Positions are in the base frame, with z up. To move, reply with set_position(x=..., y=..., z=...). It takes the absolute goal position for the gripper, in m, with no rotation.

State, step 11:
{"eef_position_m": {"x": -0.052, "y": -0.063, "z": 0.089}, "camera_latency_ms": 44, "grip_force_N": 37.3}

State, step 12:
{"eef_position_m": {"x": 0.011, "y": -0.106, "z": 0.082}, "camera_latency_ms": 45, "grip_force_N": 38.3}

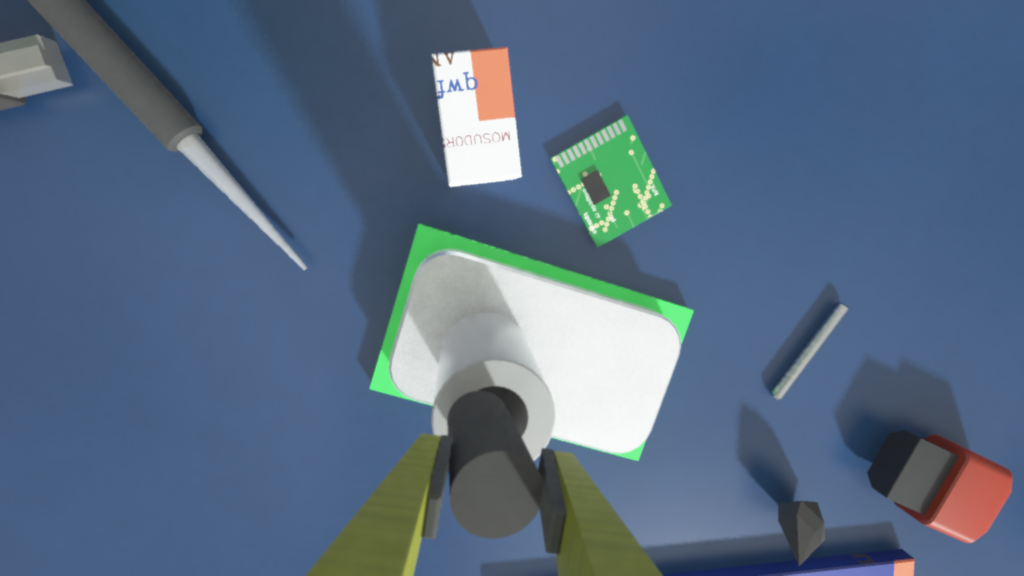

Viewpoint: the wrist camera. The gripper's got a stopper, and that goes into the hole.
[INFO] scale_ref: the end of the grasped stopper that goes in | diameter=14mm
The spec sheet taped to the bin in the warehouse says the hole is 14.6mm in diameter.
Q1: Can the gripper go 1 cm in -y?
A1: set_position(x=0.011, y=-0.116, z=0.082)
